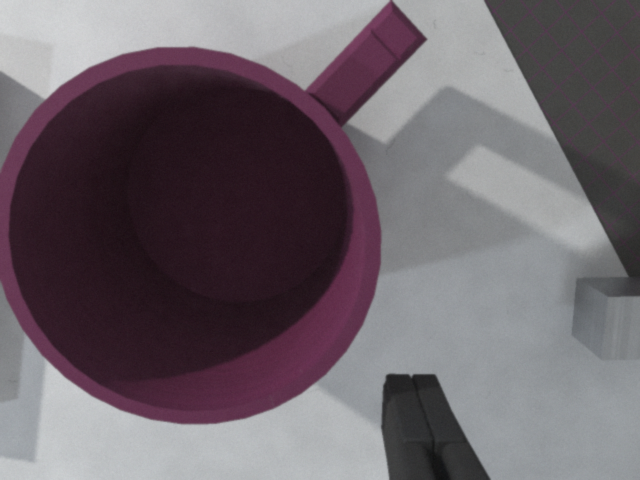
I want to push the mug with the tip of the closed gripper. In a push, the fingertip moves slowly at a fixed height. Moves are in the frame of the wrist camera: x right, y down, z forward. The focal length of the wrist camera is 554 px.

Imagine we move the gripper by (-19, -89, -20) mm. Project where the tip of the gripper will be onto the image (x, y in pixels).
(342, 57)

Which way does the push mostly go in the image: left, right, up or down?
up

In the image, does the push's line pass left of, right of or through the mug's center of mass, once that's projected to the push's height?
Right of it

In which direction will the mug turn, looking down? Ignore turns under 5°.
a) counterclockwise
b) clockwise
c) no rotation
a

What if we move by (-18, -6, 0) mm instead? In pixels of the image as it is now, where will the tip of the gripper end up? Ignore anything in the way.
(343, 382)

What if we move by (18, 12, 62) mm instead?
(431, 388)

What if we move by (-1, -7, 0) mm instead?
(407, 380)

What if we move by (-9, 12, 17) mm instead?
(369, 427)

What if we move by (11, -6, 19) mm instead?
(435, 368)

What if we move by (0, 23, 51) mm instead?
(386, 425)

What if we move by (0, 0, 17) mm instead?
(400, 388)
